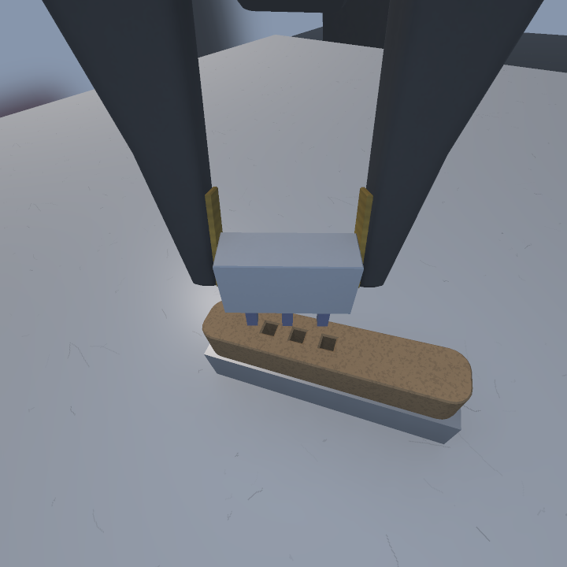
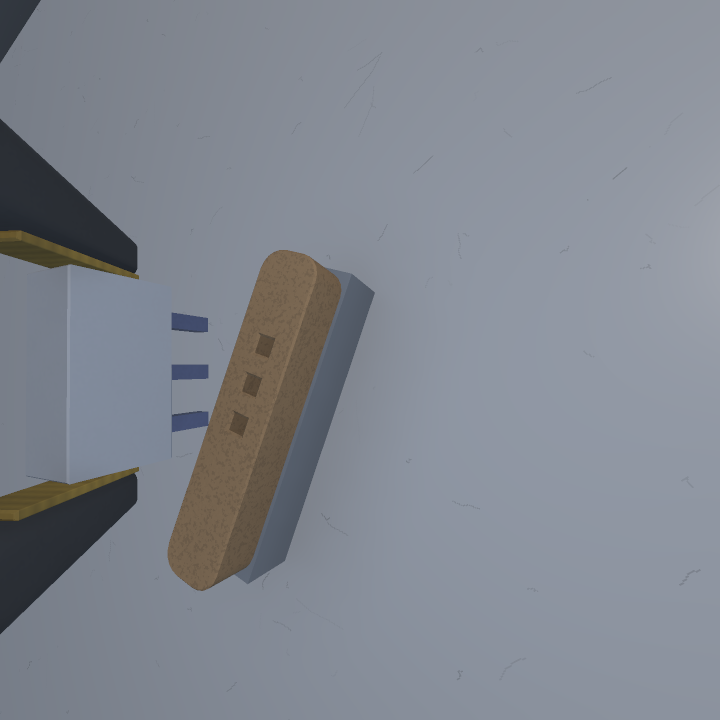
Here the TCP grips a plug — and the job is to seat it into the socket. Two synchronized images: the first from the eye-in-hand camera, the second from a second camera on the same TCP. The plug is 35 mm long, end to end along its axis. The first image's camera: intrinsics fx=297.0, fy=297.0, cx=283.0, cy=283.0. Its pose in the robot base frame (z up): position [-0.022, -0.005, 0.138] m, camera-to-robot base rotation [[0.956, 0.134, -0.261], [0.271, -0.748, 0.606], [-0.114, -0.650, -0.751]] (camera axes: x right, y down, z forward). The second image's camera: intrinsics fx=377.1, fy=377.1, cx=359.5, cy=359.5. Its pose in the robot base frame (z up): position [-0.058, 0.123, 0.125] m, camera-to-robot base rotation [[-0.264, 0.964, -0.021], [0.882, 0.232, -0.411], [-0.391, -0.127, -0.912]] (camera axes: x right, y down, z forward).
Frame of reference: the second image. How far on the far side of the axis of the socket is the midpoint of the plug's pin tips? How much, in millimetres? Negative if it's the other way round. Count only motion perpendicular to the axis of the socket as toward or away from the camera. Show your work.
The second image: leading end at (203, 371), socket at (249, 385)
The first image: leading end at (287, 321), socket at (297, 335)
Let g be the gap along the axis, d the offset away from the second image's camera, and s the offset downward in the second image
s ≈ -2.3 mm
In the second image it looks 12.0 mm out along the axis: 0.64 g + 0.77 d + 0.01 s = 12.0
In the first image it looks 5.2 mm out along the axis: 0.52 g - 0.84 d - 0.17 s = 5.2
Solving: g = 14.7 mm, d = 3.4 mm
=> 3.4

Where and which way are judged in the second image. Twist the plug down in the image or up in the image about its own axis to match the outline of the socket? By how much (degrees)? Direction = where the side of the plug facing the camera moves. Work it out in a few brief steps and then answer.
Across its leading end, its midline runs from (202, 318) to (203, 425)
Matched to the socket, that would run from (215, 320) to (191, 421)
So it's rolled about 18° up in the image
=> down, 18°

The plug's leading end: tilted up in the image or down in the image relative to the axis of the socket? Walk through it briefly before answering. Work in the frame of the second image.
Leading end at (203, 371)
30 mm back along its center line: (75, 373)
If it were straight, that would be at (78, 355)
The difference has a component of 17.9 px down in the image
At about 5.42 px/mm, that's 17.9 / 5.42 = 3.3 mm
Its back end leans asin(3.3 / 30) = 6° that way, so its leading end points up in the image
=> up

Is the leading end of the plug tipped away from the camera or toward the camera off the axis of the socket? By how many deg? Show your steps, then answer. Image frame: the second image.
If it were straight, the plug would be seen about 46° from end-on
It's seen about 47° from end-on
Its back end leans 47 - 46 = 1° away from the camera, so its leading end points toward the camera
=> toward, 1°
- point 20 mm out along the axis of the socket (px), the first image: (293, 304)
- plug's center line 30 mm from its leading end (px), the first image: (288, 261)
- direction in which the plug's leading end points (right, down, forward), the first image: [0.01, 0.64, 0.77]
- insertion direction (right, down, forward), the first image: [0.11, 0.65, 0.75]
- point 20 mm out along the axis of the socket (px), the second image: (195, 380)
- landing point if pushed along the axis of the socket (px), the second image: (241, 376)
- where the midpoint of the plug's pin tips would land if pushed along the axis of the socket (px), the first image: (291, 342)
